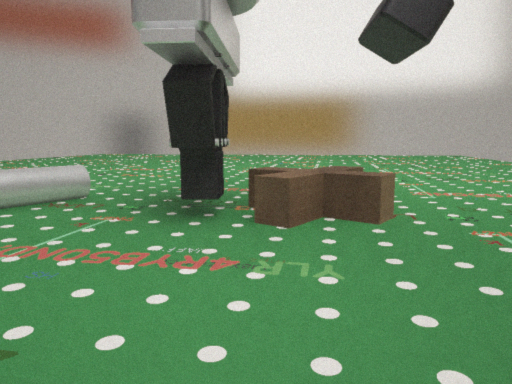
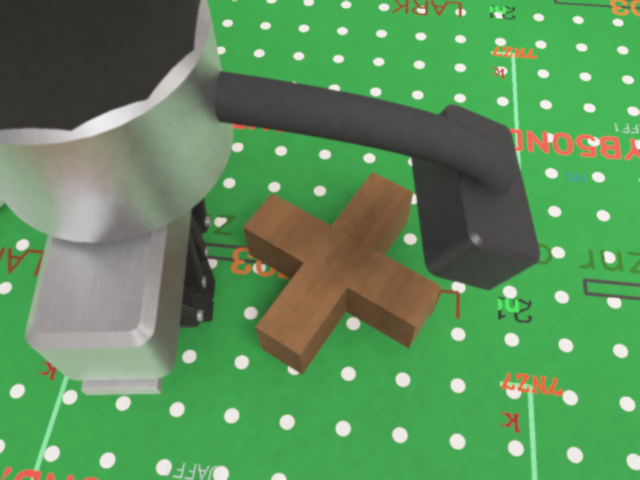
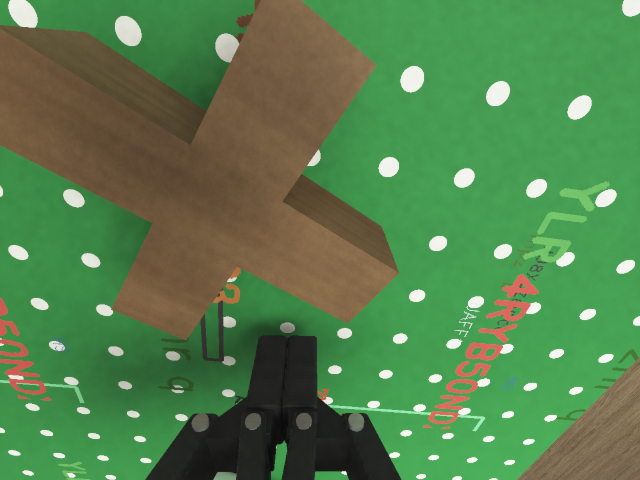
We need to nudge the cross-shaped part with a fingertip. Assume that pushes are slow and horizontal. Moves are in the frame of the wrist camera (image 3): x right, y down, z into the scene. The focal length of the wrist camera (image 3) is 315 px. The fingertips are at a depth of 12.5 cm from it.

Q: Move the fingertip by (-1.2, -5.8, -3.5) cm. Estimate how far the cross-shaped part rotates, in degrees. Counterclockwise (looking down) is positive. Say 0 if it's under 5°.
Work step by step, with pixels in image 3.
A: The push goes from (288, 354) to (234, 199).
In image 3, it goes mostly up.
The center of mass is at (229, 191).
The push's line passes through the center of mass.
Pushing up, through the center of mass, slides it with almost no turn.
Answer: 0

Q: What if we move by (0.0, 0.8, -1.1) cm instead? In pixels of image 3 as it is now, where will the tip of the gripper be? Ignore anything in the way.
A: (286, 388)
